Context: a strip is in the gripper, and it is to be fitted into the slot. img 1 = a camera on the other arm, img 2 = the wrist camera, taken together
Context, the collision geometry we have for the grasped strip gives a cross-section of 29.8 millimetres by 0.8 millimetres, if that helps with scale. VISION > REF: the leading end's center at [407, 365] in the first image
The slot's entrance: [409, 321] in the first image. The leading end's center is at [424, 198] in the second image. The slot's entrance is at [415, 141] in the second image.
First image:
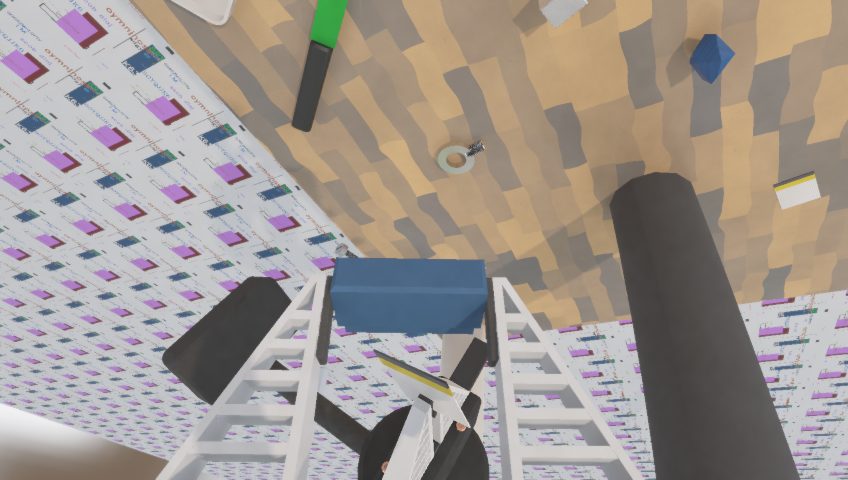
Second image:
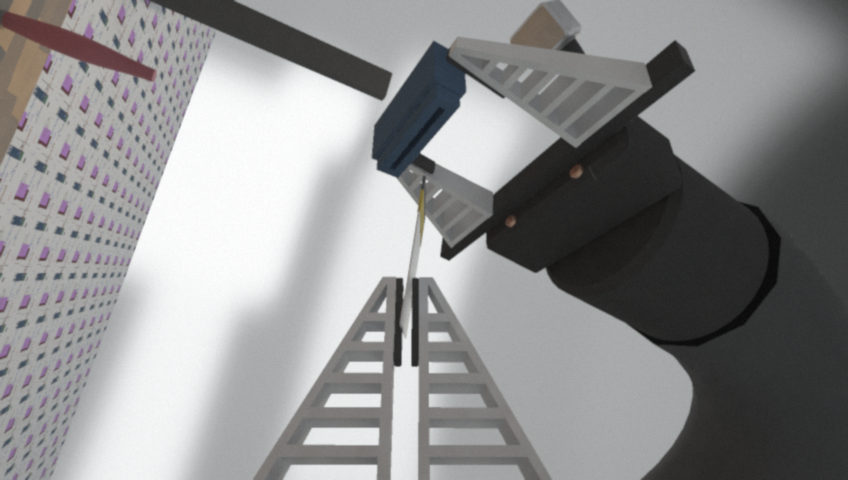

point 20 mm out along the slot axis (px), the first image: [410, 353]
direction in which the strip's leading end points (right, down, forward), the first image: [-0.27, -0.65, -0.71]
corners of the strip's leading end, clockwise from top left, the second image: [422, 176], [425, 176], [425, 217], [423, 217]
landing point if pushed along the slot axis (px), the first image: [407, 330]
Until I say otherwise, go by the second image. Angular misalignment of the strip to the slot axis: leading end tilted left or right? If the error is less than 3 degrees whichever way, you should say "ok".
right
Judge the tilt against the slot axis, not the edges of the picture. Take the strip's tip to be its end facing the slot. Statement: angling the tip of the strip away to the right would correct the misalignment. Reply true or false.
false
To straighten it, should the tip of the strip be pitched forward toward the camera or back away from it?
The tip should be pitched back away from the camera.
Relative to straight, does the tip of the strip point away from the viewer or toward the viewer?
toward
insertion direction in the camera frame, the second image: [0.00, -0.83, 0.55]
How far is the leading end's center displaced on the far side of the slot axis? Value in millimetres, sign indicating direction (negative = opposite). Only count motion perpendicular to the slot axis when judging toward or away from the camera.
1
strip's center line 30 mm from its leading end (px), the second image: [408, 299]
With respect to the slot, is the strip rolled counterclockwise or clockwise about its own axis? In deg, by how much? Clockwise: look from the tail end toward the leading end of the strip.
counterclockwise, 31 degrees
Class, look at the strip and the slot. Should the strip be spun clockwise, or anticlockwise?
clockwise
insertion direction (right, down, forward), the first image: [0.02, -0.67, -0.74]
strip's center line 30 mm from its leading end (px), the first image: [431, 401]
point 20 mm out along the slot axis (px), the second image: [414, 190]
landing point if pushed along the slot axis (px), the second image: [424, 143]
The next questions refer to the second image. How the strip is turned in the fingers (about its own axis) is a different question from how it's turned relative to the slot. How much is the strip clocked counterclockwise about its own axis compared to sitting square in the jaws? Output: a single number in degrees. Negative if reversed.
1
